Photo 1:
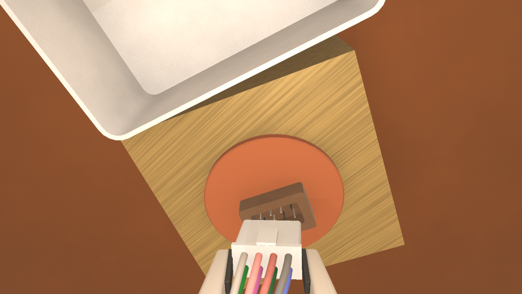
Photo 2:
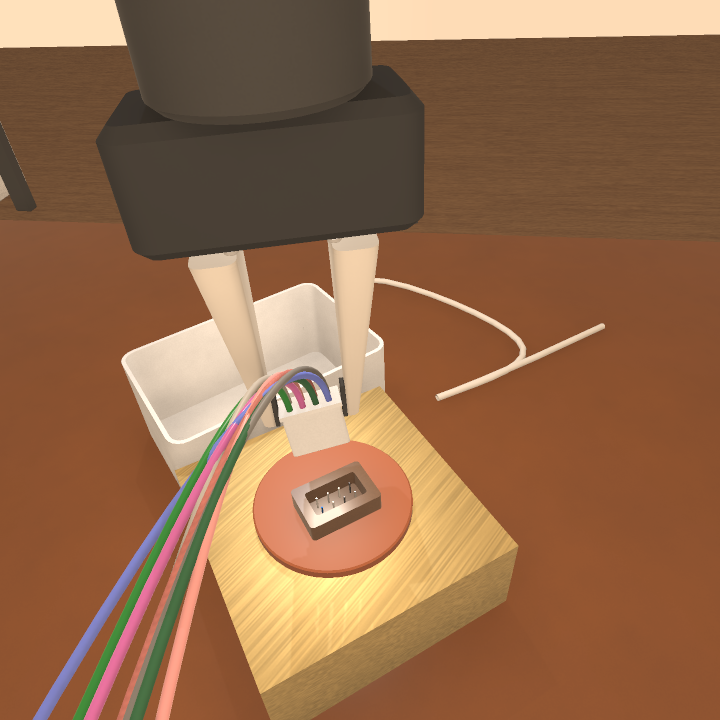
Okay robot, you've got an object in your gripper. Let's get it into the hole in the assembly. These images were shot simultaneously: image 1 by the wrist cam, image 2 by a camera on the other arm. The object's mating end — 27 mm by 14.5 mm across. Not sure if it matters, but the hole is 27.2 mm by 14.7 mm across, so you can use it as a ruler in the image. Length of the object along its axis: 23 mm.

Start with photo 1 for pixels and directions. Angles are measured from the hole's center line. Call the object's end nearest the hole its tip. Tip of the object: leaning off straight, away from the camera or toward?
Away
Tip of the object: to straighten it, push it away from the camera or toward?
Toward
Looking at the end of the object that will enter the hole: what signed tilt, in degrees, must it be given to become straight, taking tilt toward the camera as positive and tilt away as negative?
11°
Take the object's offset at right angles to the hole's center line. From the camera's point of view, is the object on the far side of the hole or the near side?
The near side
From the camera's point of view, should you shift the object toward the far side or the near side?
The far side
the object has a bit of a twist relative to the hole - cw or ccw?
cw
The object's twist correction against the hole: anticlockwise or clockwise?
The twist correction is anticlockwise.
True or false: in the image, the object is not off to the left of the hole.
False
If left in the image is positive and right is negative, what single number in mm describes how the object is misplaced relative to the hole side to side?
+3.3 mm
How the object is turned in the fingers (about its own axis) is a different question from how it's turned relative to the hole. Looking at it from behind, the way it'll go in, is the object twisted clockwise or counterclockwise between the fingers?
counterclockwise
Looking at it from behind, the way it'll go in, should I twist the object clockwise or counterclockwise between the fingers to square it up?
clockwise
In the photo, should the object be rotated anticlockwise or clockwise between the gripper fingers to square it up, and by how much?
It should be rotated 2° clockwise between the fingers.
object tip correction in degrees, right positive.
-7
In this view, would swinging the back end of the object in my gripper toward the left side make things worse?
Yes
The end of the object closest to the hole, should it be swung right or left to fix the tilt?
It should be swung left.
